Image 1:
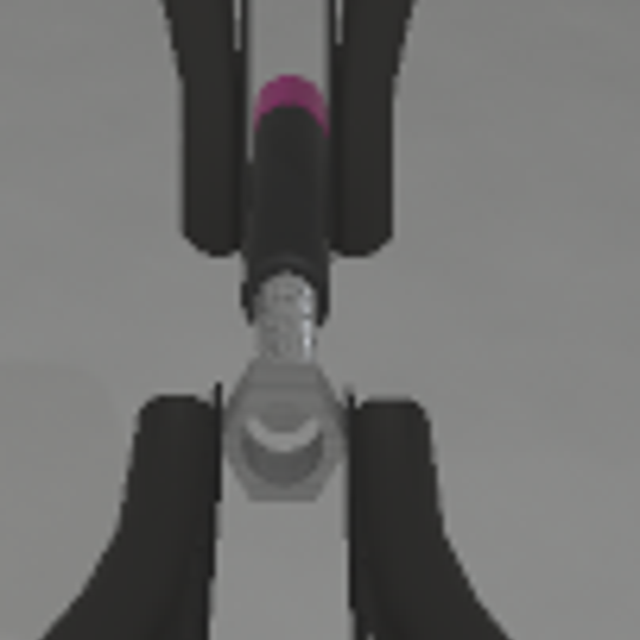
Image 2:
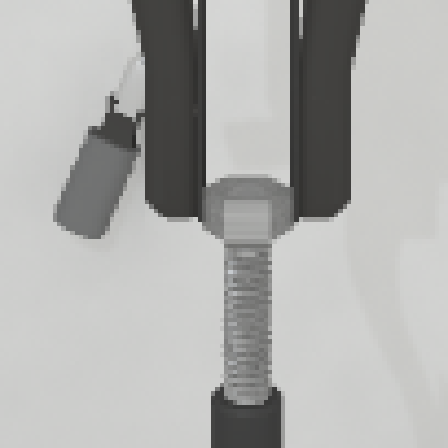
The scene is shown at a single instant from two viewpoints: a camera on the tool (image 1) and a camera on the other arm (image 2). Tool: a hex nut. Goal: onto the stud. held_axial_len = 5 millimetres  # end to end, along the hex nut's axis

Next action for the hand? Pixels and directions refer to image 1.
It's lined up and straight, so push it straight on.
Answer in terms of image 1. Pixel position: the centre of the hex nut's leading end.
(283, 411)
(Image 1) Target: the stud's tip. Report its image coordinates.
(283, 402)
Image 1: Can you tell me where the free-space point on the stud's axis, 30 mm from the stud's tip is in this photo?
(279, 633)
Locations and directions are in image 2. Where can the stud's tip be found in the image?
(247, 242)
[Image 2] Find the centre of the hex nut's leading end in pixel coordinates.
(247, 230)
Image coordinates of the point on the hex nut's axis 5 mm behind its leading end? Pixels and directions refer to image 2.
(247, 189)
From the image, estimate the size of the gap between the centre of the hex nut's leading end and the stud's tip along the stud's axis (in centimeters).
0.16
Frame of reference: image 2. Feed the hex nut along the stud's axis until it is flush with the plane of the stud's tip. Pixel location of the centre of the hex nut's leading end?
(247, 242)
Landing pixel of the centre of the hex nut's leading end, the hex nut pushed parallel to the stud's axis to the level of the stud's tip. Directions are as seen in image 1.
(283, 402)
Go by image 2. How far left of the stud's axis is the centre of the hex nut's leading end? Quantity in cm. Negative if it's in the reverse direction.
0.00
